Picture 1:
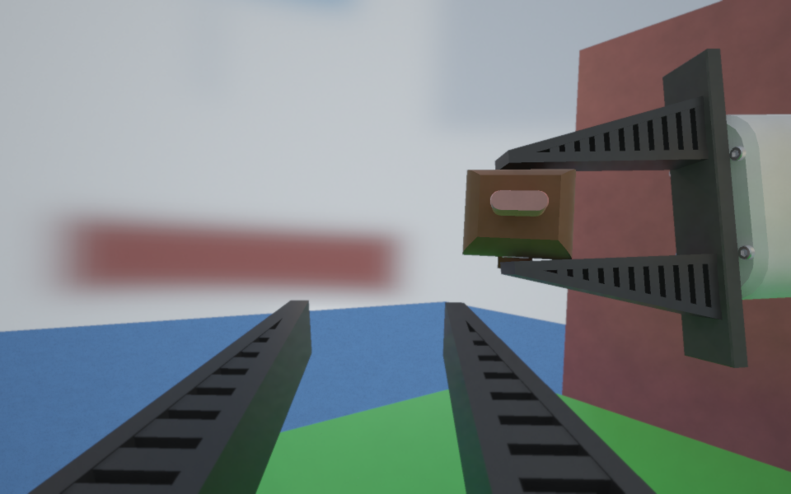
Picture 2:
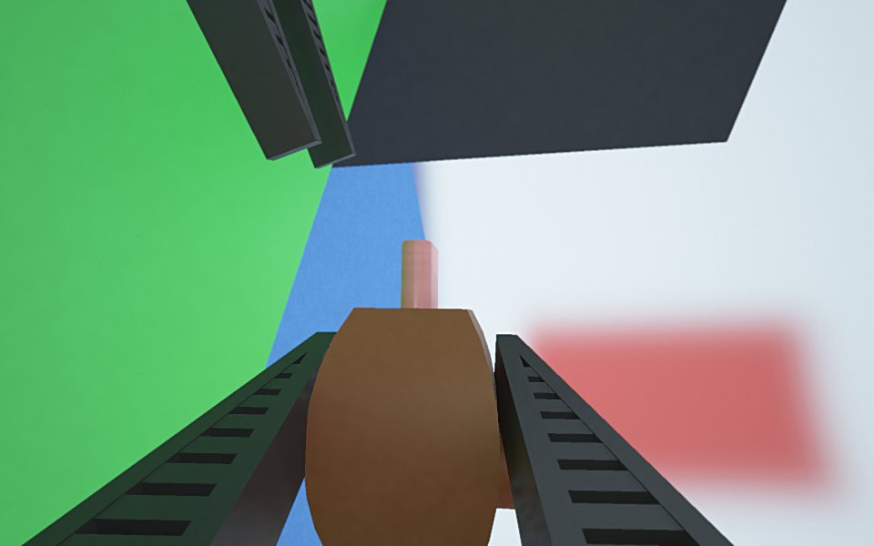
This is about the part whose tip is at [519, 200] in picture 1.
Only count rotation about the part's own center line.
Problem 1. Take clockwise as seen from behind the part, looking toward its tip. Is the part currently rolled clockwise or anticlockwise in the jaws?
Anticlockwise
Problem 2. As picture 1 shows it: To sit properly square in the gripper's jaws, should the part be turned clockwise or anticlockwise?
Anticlockwise
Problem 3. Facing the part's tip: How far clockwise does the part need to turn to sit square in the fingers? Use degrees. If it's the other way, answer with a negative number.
-6
